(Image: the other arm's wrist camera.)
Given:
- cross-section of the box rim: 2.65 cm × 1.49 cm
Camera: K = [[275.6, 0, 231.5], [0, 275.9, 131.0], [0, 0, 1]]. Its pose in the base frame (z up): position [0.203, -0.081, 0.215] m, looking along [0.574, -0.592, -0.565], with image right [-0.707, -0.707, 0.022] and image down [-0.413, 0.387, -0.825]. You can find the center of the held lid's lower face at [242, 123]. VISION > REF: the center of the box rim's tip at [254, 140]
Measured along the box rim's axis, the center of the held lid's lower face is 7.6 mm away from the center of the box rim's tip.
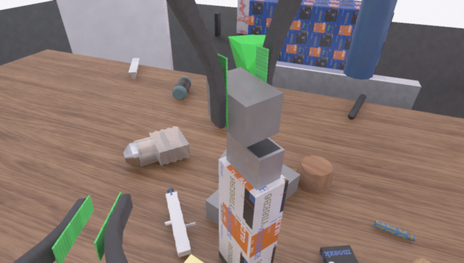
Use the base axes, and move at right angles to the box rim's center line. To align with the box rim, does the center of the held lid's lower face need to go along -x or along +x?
-x

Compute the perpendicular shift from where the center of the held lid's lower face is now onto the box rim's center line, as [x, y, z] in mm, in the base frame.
[-6.3, -2.5, 0.0]

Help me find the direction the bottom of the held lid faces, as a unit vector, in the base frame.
[0.01, -0.05, -1.00]

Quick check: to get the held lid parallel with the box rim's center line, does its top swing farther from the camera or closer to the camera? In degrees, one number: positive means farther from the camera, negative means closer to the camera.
3

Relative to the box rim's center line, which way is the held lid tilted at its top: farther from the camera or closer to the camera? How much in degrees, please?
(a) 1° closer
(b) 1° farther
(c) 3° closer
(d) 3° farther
c

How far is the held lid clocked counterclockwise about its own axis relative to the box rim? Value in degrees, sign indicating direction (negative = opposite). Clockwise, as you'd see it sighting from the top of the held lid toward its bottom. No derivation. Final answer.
0

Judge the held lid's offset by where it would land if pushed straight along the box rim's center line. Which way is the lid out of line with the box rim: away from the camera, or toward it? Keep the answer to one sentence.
It is out of line away from the camera.

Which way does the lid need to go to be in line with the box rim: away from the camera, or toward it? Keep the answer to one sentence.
It needs to go toward the camera.
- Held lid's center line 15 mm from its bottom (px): [242, 96]
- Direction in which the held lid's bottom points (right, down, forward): [0.01, 0.80, 0.60]
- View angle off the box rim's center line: 54°
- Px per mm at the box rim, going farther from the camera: 1.2
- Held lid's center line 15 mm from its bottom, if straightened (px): [243, 95]
